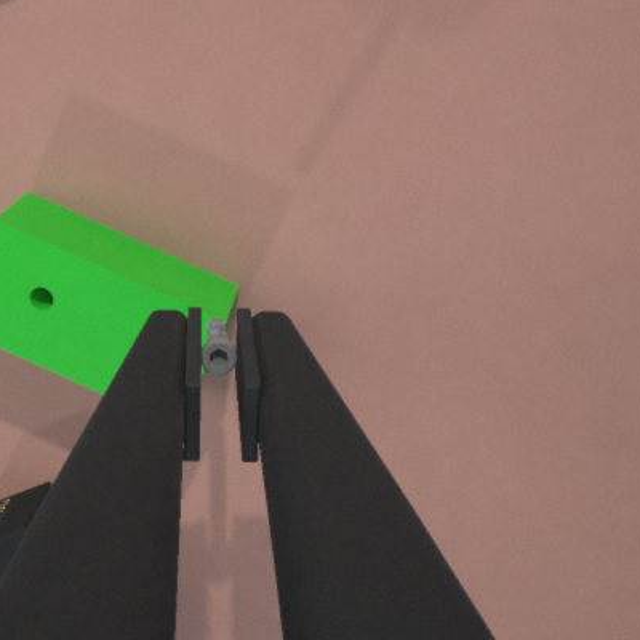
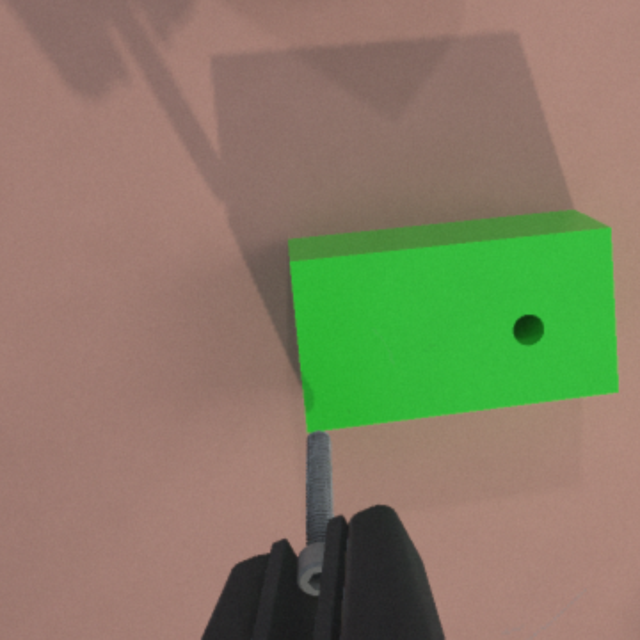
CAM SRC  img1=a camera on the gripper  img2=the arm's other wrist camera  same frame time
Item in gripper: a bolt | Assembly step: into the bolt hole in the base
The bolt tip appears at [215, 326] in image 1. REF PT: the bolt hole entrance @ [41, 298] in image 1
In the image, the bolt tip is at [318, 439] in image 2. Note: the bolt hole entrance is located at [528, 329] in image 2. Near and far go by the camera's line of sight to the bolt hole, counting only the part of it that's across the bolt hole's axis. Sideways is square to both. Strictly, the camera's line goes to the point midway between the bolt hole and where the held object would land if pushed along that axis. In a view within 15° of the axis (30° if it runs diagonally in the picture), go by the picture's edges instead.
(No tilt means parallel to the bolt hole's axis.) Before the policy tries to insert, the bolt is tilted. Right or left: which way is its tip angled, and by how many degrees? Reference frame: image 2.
Right, 9 degrees
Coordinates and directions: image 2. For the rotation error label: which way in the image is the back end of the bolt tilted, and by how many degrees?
Left, 9°
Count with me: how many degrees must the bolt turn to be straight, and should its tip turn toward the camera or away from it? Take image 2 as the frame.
15 degrees, away from the camera.
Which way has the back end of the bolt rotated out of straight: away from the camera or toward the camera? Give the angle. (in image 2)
Away from the camera, 15°
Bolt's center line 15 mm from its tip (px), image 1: [217, 342]
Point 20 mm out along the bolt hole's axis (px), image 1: [5, 341]
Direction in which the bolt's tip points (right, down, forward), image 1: [-0.01, -0.10, 0.99]
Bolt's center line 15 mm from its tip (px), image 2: [319, 508]
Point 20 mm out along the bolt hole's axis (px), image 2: [564, 368]
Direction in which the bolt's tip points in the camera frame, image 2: [-0.10, -0.44, 0.89]
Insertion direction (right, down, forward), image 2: [-0.14, -0.14, 0.98]
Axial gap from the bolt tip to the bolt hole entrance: 3.6 mm
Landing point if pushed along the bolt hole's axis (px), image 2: [317, 431]
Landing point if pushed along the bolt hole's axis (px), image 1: [218, 319]
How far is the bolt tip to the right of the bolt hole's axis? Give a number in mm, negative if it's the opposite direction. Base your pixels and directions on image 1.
33.7
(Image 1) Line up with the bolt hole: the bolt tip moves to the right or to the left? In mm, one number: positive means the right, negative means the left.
-33.7
